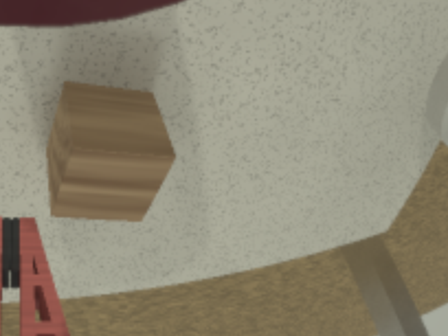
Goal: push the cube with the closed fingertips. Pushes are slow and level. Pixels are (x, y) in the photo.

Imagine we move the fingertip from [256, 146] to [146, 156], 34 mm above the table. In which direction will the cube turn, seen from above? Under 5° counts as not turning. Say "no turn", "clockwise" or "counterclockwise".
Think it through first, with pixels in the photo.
In the photo, it goes mostly left.
The center of mass is at [104, 153]. Projected to the push's height, it's at [109, 180].
The push's line passes above the center of mass.
Pushing left, above the center of mass, turns it counterclockwise.
Answer: counterclockwise
